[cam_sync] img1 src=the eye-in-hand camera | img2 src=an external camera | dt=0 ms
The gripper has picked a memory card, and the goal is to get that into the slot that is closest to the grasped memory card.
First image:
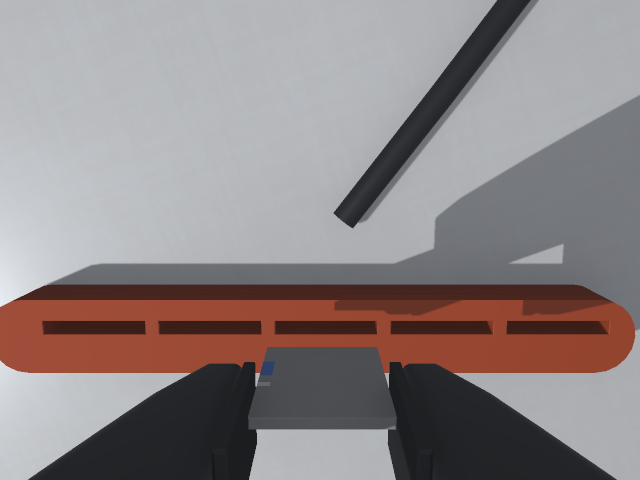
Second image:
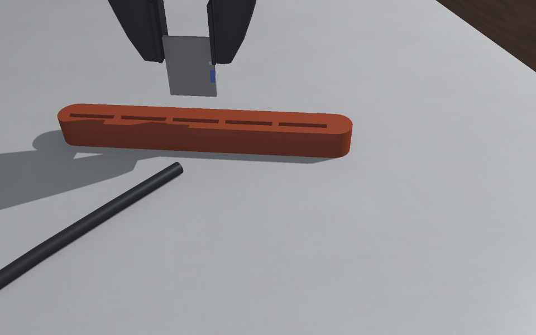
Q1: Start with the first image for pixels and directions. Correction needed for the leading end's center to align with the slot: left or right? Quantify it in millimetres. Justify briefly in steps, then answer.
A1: Leading end at (322, 351), slot at (326, 327)
Gap along the axis ≈ 15.5 mm
Pushed straight in, it lands at (322, 328)
Its miss has a component of 3.9 px left
Scale that way ≈ 4.04 px/mm
Offset = 3.9 / 4.04 = 1.0 mm
Answer: right, 1.0 mm
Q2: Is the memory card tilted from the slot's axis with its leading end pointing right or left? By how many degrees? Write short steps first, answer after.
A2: Leading end at (322, 351)
30 mm back along its center line: (322, 418)
If it were straight, that would be at (322, 418)
The difference has a component of 0.0 px right
At about 6.08 px/mm, that's 0.0 / 6.08 = 0.0 mm
Its rear end leans asin(0.0 / 30) = 0° that way
Answer: 0°
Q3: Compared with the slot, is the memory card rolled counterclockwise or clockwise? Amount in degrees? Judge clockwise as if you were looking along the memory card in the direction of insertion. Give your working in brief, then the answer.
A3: Across its leading end, its midline runs from (267, 351) to (377, 351)
Matched to the slot, that would run from (267, 351) to (377, 351)
So it's rolled about 0°
Answer: 0°
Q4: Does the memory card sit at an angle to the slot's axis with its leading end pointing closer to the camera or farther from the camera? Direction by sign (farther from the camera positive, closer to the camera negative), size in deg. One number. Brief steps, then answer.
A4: If it were straight, the memory card would be seen about 21° from end-on
It's seen about 21° from end-on
Its rear end leans 21 - 21 = 0°
Answer: 0
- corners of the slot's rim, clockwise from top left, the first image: (275, 321), (377, 321), (377, 334), (275, 334)
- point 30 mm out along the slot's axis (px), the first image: (327, 377)
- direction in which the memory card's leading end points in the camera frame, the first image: [0.00, -0.17, 0.99]
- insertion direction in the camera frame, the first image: [0.00, -0.17, 0.99]
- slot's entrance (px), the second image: (195, 120)
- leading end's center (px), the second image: (194, 95)
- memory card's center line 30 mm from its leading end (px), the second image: (187, 40)
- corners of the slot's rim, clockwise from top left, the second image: (172, 117), (218, 119), (217, 123), (171, 121)
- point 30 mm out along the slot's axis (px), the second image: (189, 70)
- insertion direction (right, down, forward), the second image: [0.01, 0.77, 0.64]
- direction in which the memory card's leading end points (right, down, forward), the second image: [0.01, 0.77, 0.64]
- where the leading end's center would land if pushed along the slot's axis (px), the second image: (197, 120)
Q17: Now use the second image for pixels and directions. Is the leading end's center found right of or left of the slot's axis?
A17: right
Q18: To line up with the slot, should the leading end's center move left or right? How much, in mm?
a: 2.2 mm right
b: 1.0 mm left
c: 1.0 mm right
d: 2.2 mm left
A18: b
